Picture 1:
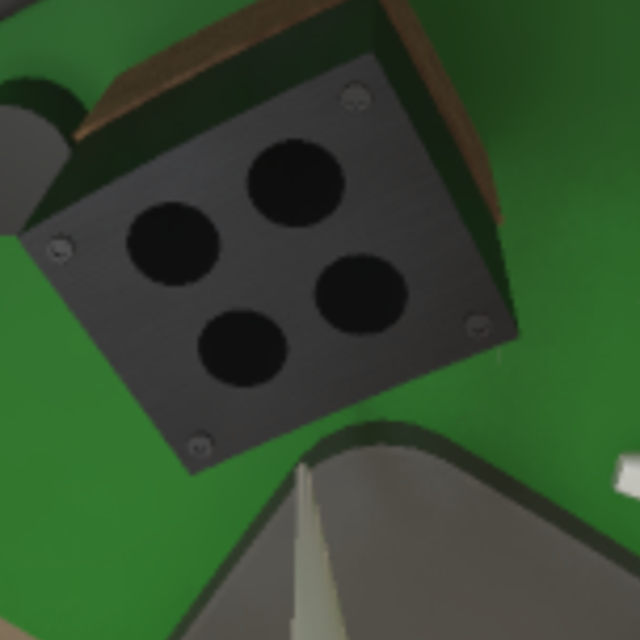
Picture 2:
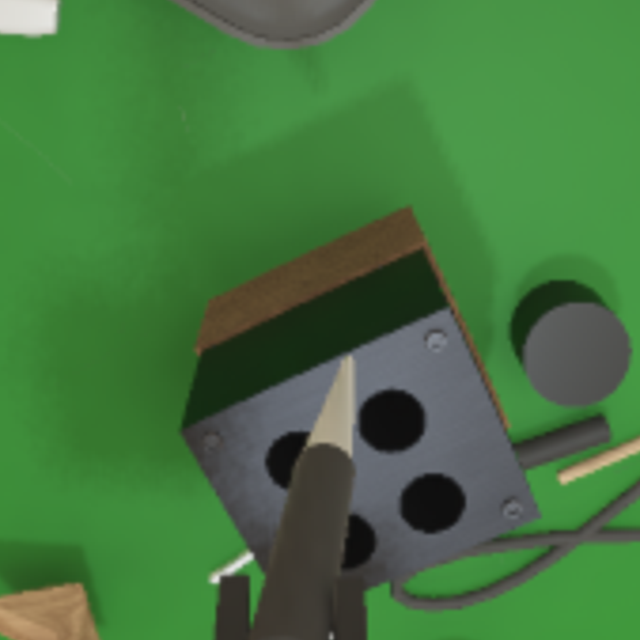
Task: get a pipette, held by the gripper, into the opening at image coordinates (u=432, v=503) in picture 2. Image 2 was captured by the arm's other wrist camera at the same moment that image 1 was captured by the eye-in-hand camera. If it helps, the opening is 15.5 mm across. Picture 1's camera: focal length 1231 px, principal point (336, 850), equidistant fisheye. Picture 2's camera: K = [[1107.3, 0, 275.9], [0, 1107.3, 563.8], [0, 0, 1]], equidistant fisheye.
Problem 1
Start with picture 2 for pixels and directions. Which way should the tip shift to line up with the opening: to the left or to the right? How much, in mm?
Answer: 12 mm right

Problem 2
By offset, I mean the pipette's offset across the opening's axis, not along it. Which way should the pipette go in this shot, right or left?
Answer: It should go right.

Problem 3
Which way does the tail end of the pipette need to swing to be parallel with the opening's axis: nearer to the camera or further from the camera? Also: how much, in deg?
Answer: 1° further

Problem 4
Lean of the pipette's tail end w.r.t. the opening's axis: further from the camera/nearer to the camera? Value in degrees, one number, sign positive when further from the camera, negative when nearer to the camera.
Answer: -1

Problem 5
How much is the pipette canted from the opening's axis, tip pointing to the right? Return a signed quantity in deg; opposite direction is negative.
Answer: 6

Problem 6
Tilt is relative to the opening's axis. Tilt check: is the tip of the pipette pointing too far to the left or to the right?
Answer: right

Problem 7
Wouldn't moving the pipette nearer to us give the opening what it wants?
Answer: No

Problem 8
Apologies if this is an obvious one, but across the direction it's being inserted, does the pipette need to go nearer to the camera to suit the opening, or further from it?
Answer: further

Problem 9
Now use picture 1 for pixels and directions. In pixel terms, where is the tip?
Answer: (302, 468)

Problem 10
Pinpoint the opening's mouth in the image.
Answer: (173, 244)

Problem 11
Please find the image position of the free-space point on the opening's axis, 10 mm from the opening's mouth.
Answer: (164, 268)

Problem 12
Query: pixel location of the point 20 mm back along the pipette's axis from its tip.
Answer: (309, 536)

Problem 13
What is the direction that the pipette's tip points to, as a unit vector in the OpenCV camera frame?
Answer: [-0.07, -0.77, 0.63]

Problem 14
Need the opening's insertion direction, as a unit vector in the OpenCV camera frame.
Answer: [0.03, -0.78, 0.63]

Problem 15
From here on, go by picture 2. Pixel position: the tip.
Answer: (348, 359)

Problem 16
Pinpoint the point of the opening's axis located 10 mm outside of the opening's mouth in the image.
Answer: (436, 524)

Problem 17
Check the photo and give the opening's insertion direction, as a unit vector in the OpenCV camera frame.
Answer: [0.03, -0.50, 0.87]

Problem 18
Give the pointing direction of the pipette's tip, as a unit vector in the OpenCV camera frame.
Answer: [0.13, -0.49, 0.86]

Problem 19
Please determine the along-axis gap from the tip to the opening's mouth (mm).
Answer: 10

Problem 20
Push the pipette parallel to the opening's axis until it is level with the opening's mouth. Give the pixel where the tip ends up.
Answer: (347, 343)

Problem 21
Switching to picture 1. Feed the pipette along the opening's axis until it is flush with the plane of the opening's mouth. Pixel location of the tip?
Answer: (305, 436)
